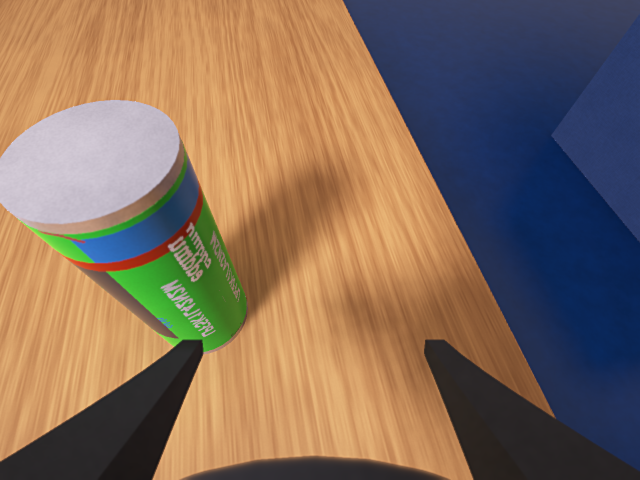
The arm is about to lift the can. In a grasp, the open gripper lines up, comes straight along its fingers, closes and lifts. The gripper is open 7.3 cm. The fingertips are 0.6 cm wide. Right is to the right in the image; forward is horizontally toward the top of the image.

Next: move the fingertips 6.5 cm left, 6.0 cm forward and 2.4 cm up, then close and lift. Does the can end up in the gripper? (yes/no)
yes

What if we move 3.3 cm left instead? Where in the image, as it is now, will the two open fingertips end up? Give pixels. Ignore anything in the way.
[103, 345] and [326, 345]

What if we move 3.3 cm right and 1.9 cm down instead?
[306, 360] and [498, 360]

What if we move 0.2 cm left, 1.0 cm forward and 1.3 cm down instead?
[213, 328] and [406, 329]

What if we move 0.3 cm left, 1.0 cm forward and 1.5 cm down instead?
[209, 330] and [400, 330]
